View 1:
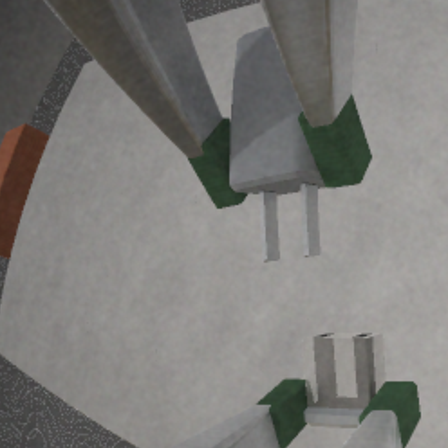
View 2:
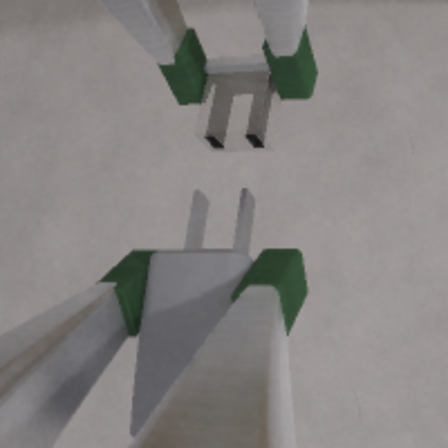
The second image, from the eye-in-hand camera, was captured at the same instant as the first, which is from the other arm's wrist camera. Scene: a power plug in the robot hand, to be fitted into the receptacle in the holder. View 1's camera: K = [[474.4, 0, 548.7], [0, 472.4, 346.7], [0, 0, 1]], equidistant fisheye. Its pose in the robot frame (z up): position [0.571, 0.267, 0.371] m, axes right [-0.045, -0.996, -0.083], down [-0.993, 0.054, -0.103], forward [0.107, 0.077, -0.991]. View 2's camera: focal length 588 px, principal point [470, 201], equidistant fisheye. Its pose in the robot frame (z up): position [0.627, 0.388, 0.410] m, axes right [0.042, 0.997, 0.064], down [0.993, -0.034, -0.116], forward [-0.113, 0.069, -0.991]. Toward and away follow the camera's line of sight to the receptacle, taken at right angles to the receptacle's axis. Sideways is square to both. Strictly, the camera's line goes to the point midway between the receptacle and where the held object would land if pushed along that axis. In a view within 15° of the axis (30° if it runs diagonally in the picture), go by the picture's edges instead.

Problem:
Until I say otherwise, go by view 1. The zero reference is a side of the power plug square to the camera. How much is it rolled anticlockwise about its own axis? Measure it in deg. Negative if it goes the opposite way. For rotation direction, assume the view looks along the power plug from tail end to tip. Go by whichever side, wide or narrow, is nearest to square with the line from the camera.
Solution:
-31
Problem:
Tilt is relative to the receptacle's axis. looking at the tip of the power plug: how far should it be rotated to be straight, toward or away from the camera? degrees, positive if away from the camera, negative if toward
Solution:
-3°
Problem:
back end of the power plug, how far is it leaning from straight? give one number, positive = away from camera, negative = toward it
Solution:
-3°
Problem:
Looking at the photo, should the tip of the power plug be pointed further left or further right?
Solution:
It should be pointed further left.
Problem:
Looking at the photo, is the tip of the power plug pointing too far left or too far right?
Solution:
It's pointing too far right.
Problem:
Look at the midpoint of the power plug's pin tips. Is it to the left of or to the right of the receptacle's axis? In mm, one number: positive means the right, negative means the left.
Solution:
-13.4
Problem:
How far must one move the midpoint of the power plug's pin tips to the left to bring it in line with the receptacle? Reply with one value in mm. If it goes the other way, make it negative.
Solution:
-13.4
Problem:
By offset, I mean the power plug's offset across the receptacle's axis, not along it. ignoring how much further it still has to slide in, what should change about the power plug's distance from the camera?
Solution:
make it farther
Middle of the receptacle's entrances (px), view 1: [342, 335]
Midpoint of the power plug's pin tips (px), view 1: [291, 258]
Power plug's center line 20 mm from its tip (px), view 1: [287, 180]
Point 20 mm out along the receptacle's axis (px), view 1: [340, 263]
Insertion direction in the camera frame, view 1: [0.00, 0.99, 0.14]
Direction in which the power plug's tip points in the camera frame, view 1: [0.03, 0.97, 0.22]
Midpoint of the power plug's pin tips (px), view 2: [225, 193]
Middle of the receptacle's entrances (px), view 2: [234, 142]
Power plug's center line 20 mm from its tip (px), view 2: [213, 272]
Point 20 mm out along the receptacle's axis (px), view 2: [223, 209]
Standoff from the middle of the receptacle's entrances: 21.4 mm
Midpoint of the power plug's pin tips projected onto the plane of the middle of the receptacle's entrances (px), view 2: [239, 115]
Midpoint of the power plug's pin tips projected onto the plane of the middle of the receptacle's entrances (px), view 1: [294, 342]
